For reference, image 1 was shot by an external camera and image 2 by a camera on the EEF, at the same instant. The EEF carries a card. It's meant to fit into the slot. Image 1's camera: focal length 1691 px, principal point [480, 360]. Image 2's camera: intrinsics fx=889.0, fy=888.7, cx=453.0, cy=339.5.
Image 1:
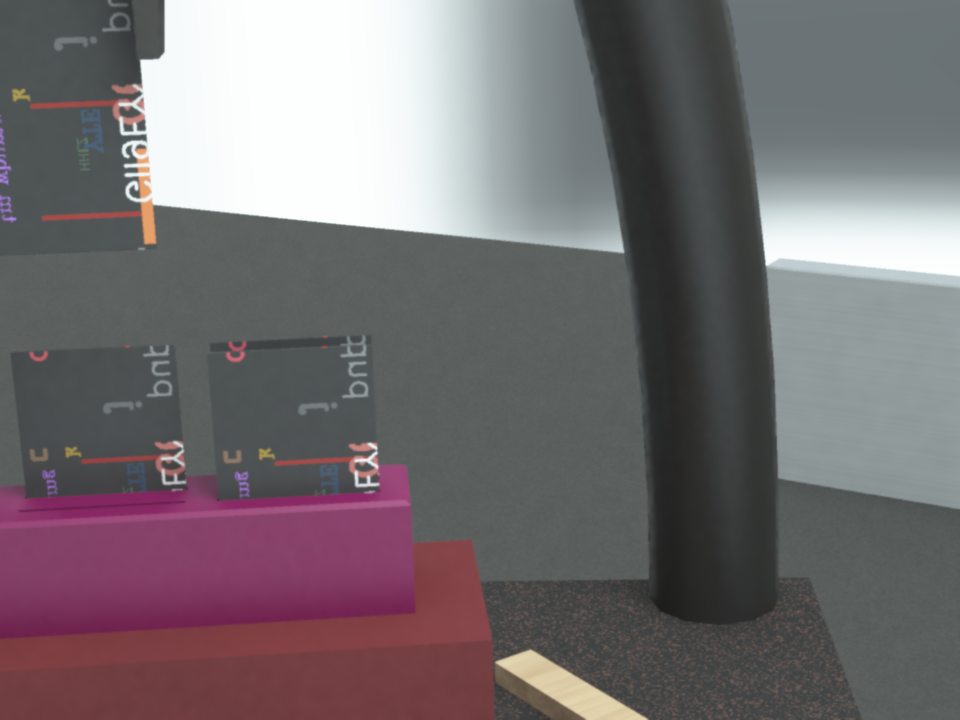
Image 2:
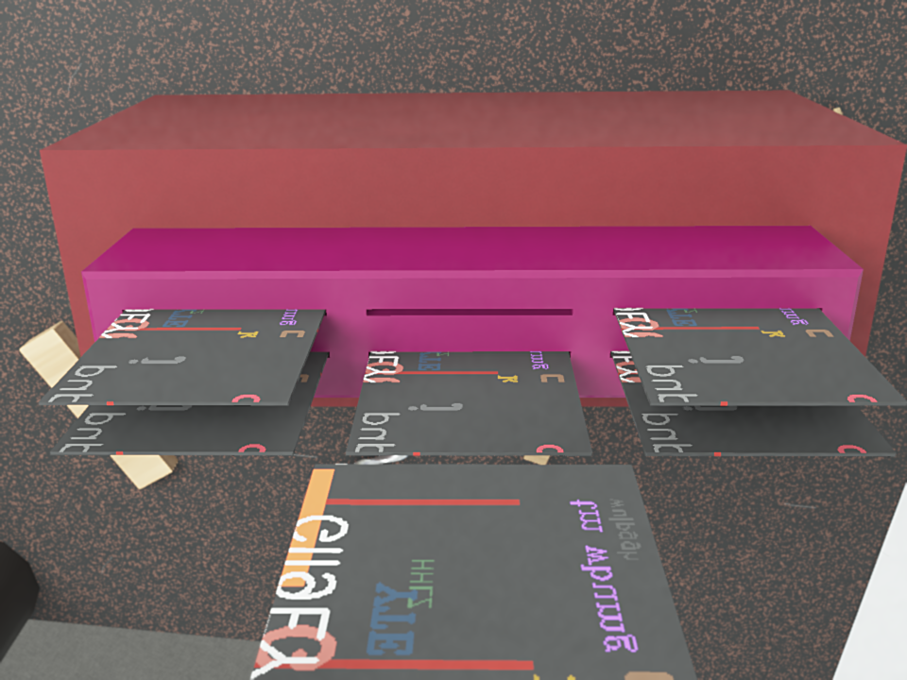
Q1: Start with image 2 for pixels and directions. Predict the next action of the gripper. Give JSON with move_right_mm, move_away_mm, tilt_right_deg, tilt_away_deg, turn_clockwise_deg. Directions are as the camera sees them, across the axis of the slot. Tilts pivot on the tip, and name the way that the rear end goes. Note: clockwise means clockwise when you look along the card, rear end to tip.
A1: {"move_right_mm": -0.8, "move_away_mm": 8.0, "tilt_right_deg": 0, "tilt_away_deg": 0, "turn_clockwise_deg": 0}
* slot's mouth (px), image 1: [102, 506]
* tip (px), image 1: [69, 252]
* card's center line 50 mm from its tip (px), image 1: [53, 93]
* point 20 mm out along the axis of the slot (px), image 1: [96, 450]
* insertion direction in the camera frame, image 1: [0.03, 0.96, 0.29]
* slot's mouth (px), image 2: [469, 312]
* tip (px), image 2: [472, 466]
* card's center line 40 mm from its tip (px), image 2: [473, 631]
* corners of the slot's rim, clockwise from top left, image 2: [367, 309], [571, 308], [571, 315], [368, 315]
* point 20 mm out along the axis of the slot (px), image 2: [469, 343]
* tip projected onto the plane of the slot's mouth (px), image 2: [472, 284]
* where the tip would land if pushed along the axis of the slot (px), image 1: [96, 515]
